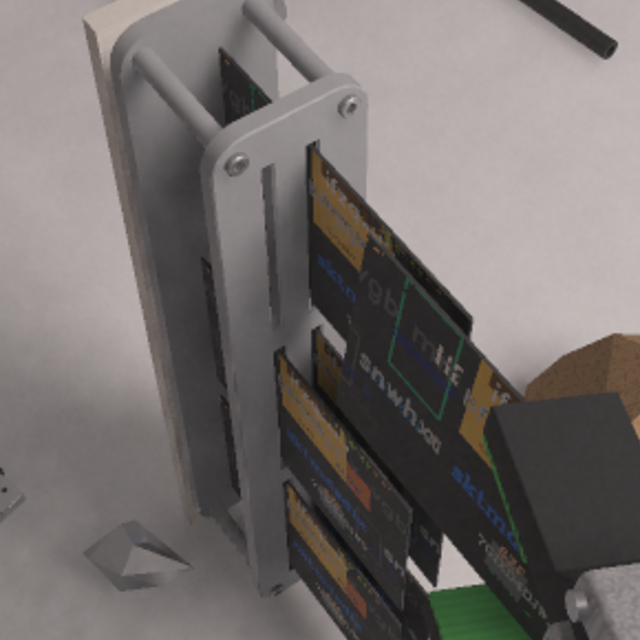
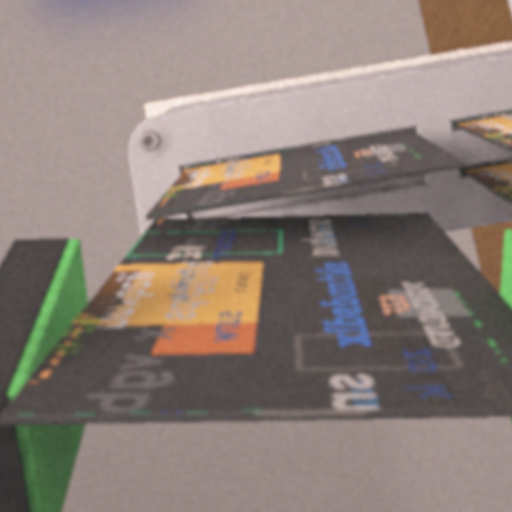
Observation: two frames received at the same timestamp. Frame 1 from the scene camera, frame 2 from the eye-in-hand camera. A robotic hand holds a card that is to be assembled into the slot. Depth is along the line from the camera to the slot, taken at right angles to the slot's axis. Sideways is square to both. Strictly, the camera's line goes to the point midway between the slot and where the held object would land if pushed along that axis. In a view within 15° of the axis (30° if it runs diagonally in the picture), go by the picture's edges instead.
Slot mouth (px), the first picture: (273, 254)
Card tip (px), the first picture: (351, 323)
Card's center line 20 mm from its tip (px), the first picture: (410, 390)
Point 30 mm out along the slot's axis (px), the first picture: (355, 350)
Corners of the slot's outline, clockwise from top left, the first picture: (262, 171), (272, 166), (282, 326), (274, 331)
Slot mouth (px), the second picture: (307, 198)
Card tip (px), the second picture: (290, 217)
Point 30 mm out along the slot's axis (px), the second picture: (311, 227)
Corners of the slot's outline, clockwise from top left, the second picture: (189, 213), (424, 174), (426, 184), (190, 223)
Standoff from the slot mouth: 26 mm
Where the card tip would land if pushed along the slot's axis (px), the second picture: (290, 194)
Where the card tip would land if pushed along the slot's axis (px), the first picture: (279, 240)

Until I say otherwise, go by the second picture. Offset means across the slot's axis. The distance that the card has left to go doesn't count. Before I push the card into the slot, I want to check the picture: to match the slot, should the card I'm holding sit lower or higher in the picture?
lower

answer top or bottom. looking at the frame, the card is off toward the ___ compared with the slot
top

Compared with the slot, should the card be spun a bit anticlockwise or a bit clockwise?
anticlockwise

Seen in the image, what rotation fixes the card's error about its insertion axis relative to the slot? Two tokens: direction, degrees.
anticlockwise 8
